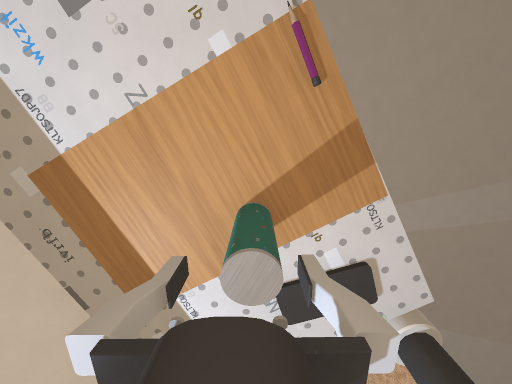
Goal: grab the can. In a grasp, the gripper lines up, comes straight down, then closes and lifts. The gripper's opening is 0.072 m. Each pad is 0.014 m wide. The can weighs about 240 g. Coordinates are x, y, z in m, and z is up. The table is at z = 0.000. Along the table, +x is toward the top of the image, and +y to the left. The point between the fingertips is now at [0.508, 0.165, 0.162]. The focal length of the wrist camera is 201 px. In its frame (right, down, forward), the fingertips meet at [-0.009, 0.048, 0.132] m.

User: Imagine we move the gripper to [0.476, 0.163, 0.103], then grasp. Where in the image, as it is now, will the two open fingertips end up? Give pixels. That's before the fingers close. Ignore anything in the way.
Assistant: [212, 257] and [285, 256]

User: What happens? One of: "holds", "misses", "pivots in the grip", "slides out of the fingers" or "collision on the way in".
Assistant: holds
